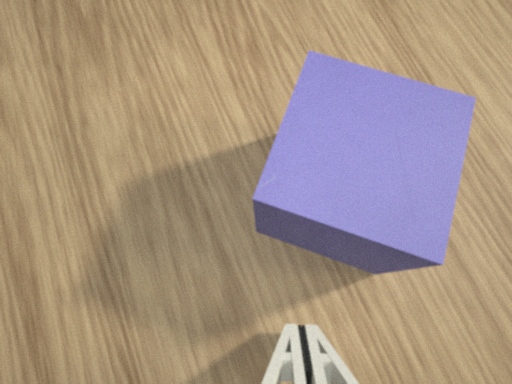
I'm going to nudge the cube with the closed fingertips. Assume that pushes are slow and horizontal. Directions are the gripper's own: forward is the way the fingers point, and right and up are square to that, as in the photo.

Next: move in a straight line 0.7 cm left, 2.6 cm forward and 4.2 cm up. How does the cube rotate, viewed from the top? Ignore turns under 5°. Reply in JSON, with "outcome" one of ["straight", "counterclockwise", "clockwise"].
{"outcome": "clockwise"}

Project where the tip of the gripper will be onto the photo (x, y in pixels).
(281, 200)
